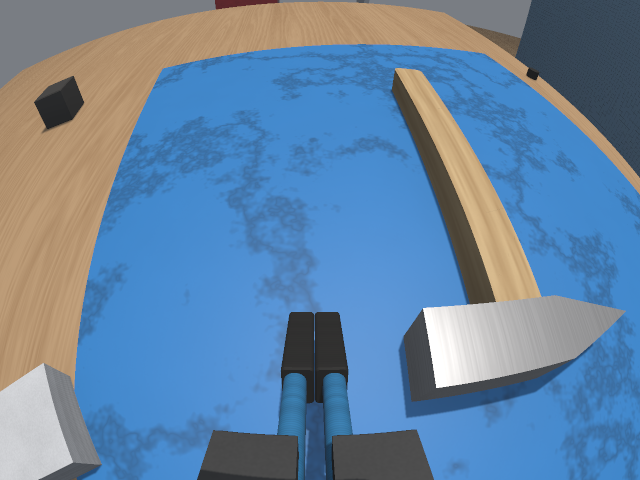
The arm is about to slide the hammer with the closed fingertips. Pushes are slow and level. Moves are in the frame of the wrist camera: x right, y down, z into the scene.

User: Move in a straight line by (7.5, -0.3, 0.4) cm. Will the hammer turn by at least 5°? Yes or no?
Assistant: No

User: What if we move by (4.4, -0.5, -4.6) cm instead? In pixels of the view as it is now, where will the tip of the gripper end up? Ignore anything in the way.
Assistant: (495, 351)
